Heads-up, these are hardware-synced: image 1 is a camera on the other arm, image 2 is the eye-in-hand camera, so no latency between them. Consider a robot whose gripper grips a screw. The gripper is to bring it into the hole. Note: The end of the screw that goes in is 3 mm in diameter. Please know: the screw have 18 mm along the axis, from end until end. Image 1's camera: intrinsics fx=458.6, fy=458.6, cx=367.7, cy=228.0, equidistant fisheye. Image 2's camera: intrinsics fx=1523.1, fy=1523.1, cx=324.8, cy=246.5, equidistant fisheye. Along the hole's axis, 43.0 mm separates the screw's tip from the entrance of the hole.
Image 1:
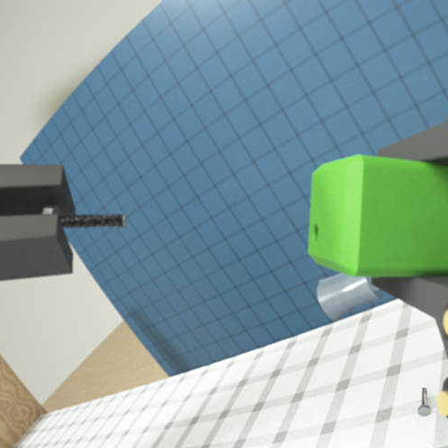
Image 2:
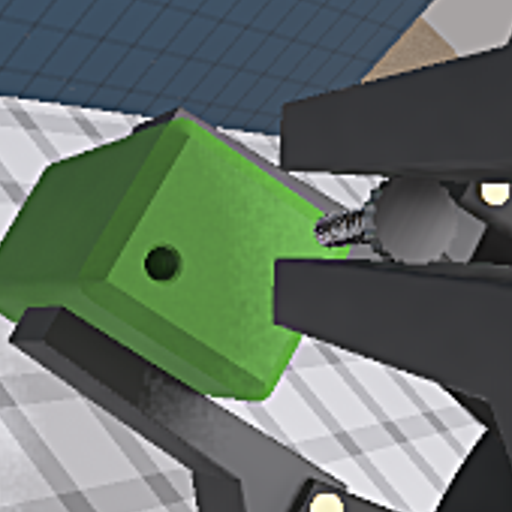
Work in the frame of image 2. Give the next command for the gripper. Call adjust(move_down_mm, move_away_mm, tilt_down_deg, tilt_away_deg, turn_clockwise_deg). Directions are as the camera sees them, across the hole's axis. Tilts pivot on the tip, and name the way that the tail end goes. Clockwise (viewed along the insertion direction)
adjust(1.4, -0.2, 0, 5, 0)
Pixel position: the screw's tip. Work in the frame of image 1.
(125, 220)
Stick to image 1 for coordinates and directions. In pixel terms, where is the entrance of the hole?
(315, 233)
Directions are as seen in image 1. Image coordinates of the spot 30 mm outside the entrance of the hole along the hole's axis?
(183, 228)
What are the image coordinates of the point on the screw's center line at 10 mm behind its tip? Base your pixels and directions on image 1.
(82, 221)
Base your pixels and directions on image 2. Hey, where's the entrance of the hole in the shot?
(162, 264)
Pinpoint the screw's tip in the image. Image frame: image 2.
(329, 230)
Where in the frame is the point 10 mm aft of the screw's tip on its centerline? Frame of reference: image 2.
(373, 224)
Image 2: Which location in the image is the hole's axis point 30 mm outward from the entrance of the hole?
(268, 253)
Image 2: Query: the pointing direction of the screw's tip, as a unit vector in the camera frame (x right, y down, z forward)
[-0.35, 0.04, 0.93]
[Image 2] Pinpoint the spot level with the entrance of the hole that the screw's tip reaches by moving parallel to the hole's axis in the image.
(162, 251)
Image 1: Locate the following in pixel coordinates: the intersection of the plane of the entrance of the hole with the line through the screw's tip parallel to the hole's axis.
(314, 228)
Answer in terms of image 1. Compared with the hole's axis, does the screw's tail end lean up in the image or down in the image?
down
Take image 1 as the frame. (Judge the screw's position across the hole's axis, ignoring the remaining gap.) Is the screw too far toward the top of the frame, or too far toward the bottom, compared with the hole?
Too far toward the top
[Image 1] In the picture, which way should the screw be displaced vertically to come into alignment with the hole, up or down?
Down
